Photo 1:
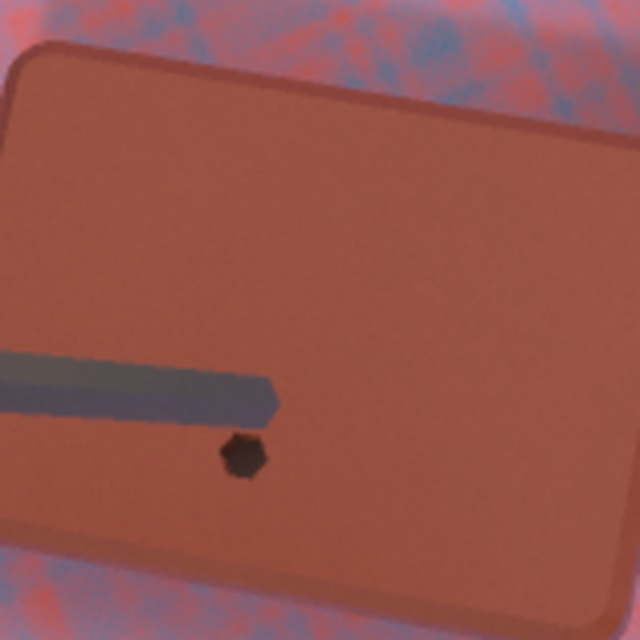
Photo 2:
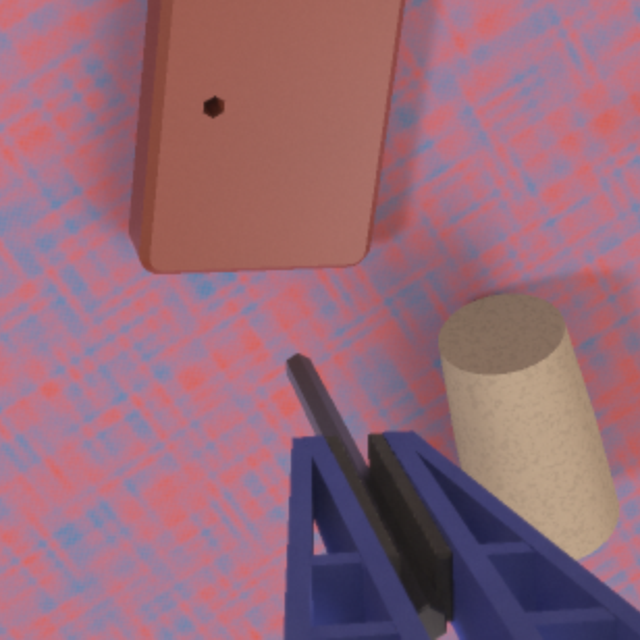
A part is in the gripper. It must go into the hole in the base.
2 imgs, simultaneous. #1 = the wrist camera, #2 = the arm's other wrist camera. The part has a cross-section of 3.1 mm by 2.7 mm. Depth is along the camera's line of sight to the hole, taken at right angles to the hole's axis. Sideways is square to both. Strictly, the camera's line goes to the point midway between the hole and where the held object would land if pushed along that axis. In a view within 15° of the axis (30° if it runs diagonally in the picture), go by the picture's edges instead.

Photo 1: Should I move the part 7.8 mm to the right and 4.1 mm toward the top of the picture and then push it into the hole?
Not yet. That move goes the wrong way. Tilt the part's back end 17° to the right and 6° toward the top of the picture, pivoting on its tip. Roll it 5° clockwise, as seen from its back end. Shift the part 7.8 mm to the left and 4.1 mm toward the top of the picture. Then guide it straight in.
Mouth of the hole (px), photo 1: (243, 455)
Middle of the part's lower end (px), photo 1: (254, 402)
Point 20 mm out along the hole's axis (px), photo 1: (195, 411)
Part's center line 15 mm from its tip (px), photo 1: (119, 391)
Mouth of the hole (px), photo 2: (213, 107)
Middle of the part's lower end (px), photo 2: (297, 365)
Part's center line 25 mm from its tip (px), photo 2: (339, 447)
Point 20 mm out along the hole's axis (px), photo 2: (253, 173)
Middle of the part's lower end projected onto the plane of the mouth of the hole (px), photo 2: (190, 163)
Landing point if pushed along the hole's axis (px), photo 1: (362, 516)
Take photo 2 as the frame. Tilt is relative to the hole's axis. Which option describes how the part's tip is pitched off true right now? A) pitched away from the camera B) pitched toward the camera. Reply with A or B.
A
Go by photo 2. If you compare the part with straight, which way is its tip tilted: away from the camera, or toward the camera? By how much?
Away from the camera, 18 degrees
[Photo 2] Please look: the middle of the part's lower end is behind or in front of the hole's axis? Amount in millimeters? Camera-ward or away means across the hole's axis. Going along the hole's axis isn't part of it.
5.9 mm behind
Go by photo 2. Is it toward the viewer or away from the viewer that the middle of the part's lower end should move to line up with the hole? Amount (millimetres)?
5.9 mm toward
